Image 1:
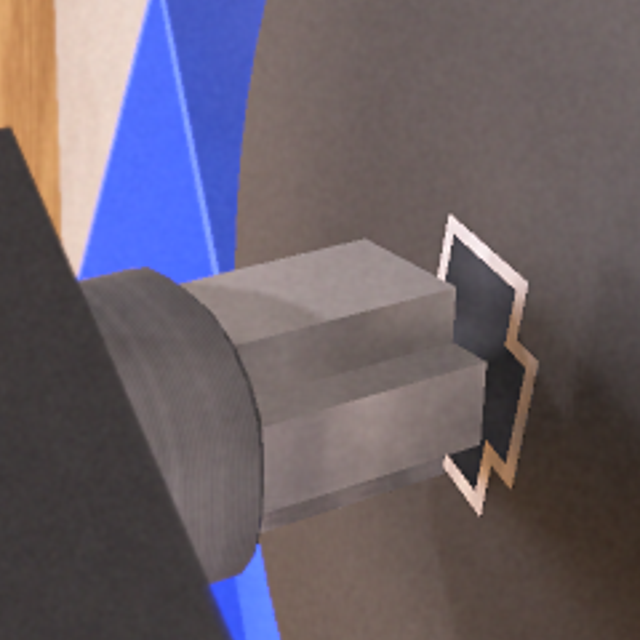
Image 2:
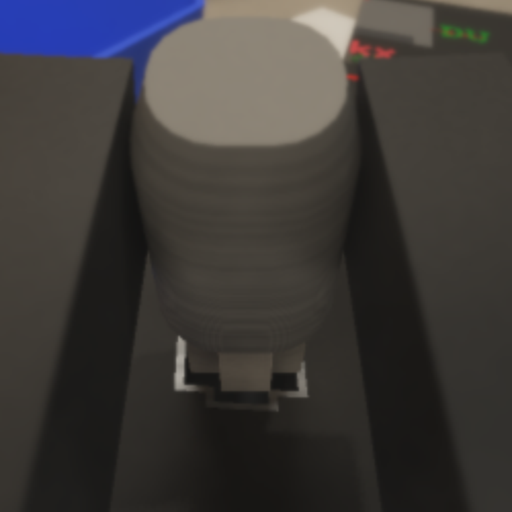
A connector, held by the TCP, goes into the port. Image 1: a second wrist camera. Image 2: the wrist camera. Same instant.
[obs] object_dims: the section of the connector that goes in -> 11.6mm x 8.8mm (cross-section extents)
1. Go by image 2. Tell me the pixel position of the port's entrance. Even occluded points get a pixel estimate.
(240, 365)
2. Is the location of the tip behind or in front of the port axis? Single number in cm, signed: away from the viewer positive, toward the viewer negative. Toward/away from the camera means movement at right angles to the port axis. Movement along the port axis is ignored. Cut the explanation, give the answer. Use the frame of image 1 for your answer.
-0.02
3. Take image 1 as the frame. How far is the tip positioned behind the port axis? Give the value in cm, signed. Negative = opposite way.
-0.02
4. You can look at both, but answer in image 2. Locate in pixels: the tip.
(245, 346)
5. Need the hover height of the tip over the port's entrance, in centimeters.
0.34 cm
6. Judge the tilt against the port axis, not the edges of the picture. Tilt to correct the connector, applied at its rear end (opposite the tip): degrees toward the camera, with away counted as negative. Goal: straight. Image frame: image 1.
-17°
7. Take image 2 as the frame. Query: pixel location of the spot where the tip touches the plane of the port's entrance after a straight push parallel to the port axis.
(242, 366)
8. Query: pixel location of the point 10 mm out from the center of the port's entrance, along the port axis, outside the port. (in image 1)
(289, 343)
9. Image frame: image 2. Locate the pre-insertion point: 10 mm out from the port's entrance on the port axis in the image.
(252, 303)
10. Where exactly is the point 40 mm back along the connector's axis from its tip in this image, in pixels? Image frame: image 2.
(245, 136)
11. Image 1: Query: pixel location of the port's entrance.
(464, 358)
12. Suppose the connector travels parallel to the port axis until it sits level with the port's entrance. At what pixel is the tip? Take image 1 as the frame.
(466, 357)
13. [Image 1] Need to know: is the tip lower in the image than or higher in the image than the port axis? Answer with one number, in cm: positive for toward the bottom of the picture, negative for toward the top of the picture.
-0.01
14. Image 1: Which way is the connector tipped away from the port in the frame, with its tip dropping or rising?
rising
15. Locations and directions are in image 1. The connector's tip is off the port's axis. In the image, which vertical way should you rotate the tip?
Down
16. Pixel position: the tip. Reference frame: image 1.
(406, 352)
